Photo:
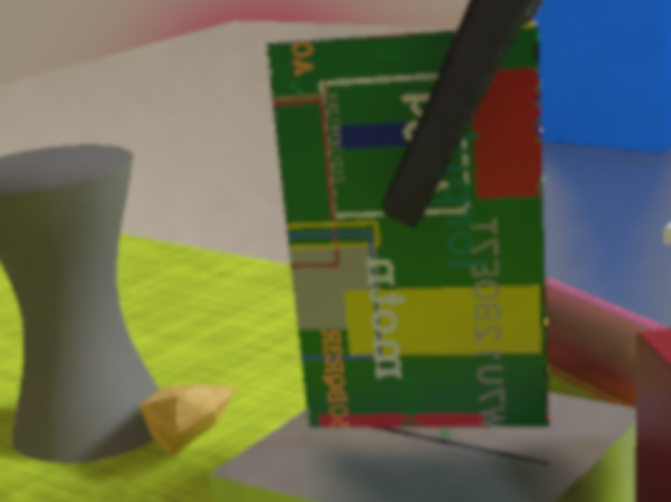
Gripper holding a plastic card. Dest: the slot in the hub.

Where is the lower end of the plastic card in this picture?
(426, 427)

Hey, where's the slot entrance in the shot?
(437, 440)

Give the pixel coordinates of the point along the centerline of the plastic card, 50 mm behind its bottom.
(411, 211)

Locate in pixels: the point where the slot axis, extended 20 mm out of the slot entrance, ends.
(432, 357)

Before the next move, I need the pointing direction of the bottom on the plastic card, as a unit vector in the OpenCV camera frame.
[0.10, 0.90, 0.42]

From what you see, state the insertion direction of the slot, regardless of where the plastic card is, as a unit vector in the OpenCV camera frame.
[0.10, 0.90, 0.42]

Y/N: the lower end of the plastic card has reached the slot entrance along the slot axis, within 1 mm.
No

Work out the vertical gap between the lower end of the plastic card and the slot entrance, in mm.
2.9 mm

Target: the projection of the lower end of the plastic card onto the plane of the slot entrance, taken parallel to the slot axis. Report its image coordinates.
(427, 438)

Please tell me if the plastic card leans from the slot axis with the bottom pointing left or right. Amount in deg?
0°

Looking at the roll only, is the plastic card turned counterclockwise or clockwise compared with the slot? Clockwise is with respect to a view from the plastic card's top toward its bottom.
Counterclockwise

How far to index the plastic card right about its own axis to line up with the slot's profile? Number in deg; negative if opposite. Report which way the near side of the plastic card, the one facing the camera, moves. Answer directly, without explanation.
-24
